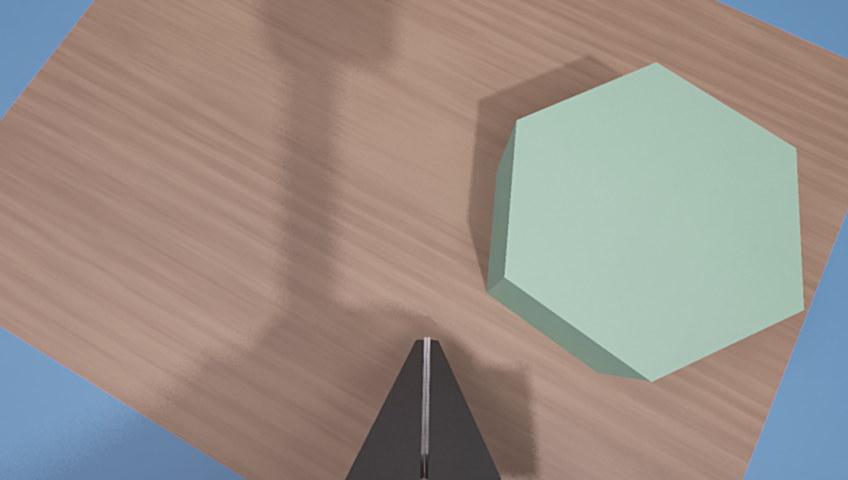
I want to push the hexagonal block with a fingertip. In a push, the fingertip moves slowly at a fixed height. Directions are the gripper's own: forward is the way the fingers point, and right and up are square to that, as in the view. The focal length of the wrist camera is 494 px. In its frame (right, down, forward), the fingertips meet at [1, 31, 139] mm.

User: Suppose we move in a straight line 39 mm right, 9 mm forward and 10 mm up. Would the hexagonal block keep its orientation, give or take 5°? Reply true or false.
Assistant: false

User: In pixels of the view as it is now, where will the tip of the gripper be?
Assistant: [564, 304]

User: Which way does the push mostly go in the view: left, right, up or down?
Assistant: right
